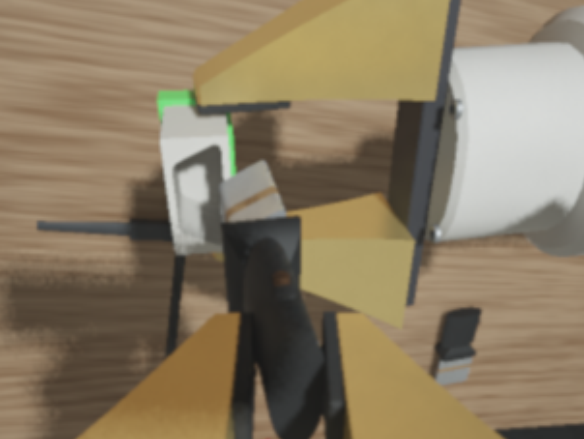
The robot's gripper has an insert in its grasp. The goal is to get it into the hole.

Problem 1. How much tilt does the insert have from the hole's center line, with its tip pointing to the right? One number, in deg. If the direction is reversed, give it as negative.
-5
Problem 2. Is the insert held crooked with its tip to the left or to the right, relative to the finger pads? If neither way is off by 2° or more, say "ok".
Left
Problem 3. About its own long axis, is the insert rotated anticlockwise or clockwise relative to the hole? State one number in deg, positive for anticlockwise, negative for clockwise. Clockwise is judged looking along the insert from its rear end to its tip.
0
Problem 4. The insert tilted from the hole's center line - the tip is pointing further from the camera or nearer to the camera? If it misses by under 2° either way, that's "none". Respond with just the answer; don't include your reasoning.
none
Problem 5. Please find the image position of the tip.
(244, 213)
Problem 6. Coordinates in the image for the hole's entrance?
(200, 198)
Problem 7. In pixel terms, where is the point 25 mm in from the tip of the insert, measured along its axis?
(260, 270)
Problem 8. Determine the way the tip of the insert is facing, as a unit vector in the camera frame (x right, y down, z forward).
[-0.20, -0.64, 0.75]
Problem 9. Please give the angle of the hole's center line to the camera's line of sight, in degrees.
26
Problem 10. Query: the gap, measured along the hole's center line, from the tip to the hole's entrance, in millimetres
7
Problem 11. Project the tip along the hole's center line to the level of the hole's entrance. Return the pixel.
(242, 199)
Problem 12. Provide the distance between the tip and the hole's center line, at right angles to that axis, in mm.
10
